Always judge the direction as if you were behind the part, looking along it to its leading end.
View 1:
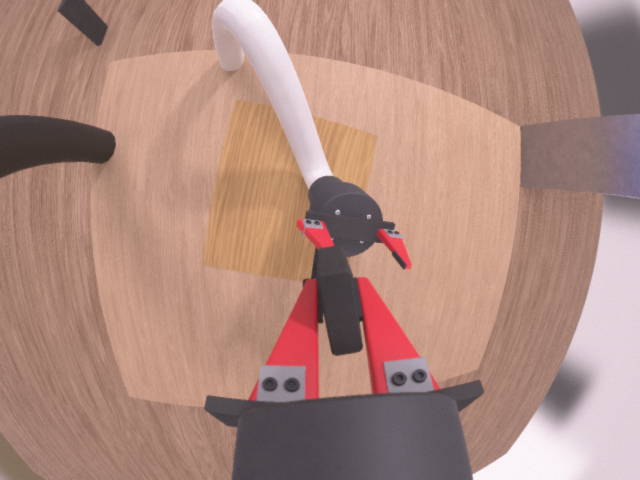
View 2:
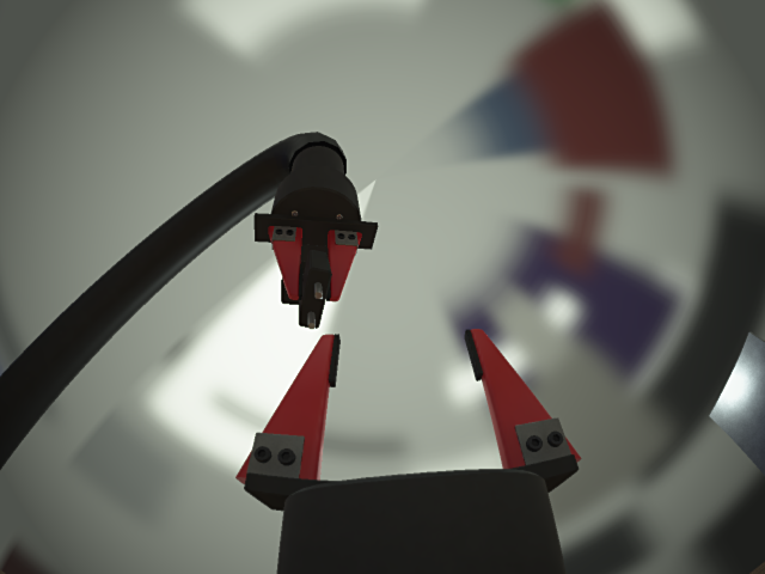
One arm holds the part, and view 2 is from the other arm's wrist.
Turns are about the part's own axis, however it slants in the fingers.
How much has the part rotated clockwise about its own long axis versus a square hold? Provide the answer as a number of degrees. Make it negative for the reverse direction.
-8.5
